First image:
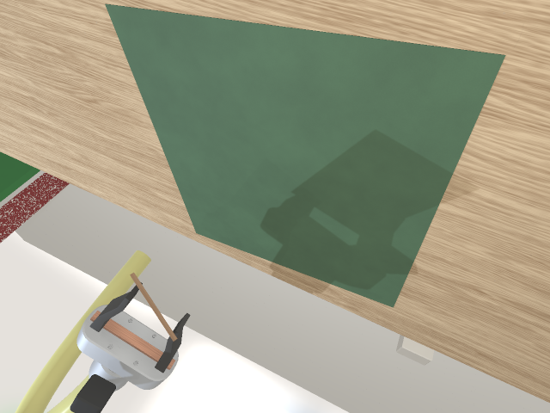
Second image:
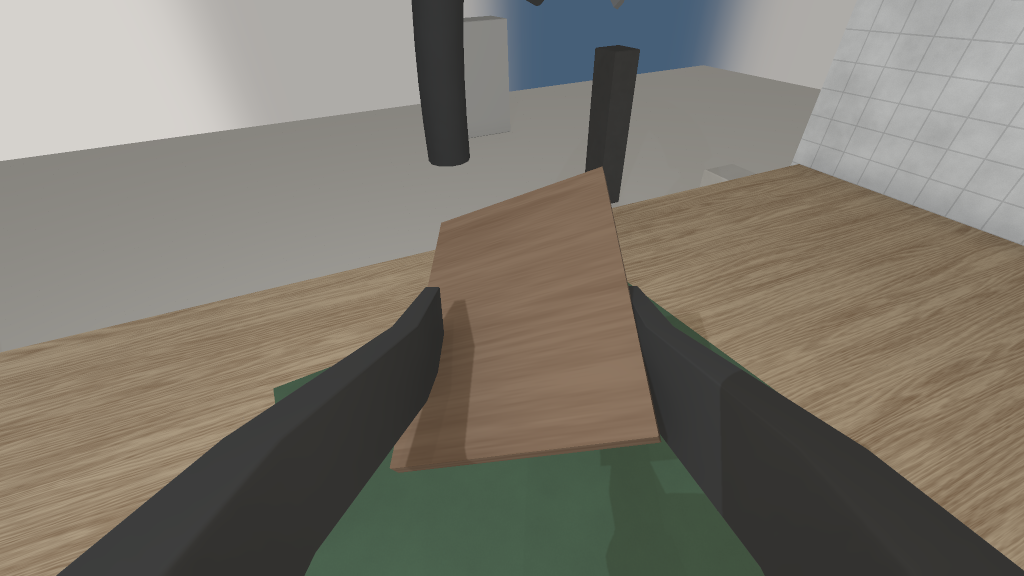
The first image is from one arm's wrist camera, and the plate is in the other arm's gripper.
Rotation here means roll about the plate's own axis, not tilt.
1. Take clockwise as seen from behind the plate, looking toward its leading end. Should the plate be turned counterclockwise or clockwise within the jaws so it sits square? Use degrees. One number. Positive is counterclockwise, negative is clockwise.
-21.5
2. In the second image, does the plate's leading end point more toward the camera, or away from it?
away
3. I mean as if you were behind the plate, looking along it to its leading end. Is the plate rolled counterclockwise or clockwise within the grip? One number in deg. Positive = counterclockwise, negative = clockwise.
21.5
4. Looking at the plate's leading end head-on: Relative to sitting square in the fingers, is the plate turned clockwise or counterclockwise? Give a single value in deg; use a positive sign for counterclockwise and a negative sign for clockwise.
-21.5
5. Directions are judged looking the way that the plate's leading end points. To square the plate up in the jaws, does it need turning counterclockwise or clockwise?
clockwise
